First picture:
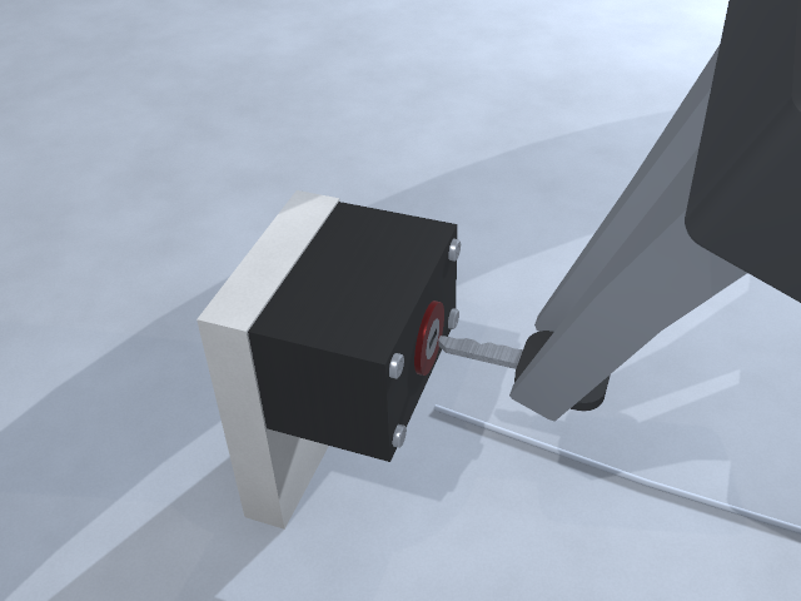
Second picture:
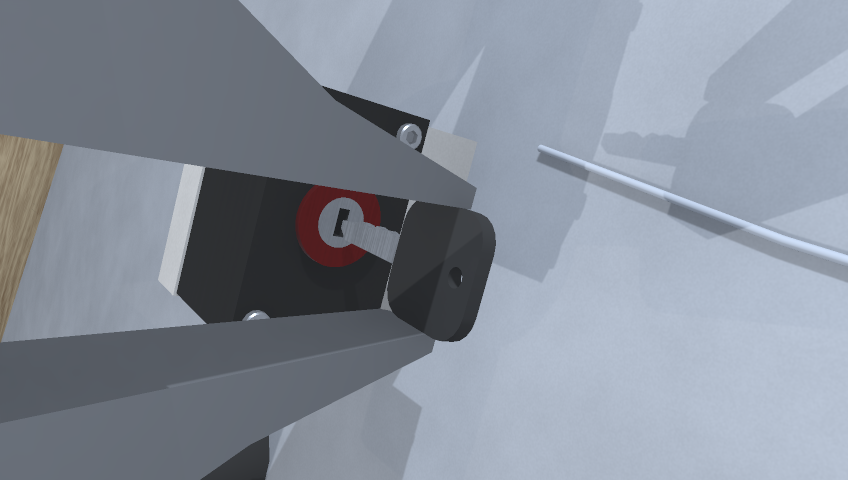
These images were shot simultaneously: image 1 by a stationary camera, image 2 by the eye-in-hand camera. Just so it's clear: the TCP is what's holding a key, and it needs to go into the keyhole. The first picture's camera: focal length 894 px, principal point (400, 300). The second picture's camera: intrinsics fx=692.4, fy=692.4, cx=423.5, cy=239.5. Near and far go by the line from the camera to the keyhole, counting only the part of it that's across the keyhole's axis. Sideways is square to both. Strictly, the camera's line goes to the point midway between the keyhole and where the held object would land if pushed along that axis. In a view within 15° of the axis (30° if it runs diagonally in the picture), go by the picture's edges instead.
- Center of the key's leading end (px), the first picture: (439, 340)
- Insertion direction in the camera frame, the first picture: [-0.94, -0.21, 0.27]
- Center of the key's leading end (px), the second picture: (346, 224)
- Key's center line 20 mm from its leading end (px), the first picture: (506, 356)
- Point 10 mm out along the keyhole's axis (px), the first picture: (465, 346)
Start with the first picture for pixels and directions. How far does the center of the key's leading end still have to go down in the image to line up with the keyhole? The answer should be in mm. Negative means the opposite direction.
0
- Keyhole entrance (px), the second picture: (341, 222)
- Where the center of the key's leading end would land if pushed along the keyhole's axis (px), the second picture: (341, 222)
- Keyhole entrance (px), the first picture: (432, 338)
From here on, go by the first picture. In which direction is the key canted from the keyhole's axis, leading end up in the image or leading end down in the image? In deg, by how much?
0°
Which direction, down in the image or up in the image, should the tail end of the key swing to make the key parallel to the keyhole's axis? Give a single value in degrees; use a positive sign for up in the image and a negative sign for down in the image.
0
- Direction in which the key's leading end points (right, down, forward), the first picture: [-0.94, -0.21, 0.27]
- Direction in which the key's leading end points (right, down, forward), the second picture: [-0.57, -0.24, 0.78]
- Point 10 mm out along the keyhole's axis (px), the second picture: (362, 232)
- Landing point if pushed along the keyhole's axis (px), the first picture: (432, 339)
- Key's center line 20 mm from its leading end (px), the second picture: (391, 245)
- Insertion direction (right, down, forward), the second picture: [-0.58, -0.24, 0.78]
